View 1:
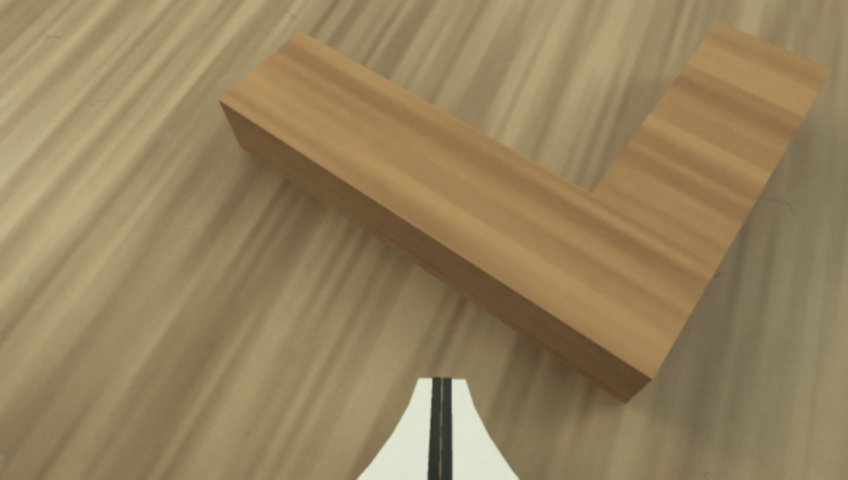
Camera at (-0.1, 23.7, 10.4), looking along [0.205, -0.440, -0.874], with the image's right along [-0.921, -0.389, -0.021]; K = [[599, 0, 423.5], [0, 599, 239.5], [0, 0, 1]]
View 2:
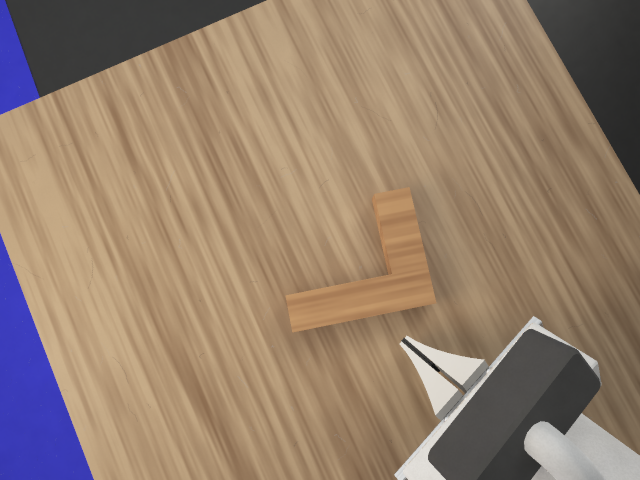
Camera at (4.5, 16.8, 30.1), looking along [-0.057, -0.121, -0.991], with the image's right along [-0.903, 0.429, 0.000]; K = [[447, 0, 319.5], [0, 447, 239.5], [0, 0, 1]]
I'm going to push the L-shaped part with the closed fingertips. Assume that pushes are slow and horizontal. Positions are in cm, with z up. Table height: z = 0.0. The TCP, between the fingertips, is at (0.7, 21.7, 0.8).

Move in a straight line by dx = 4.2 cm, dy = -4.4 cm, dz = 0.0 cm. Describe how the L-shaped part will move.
It slides, and turns clockwise by about 15° (seen from above).
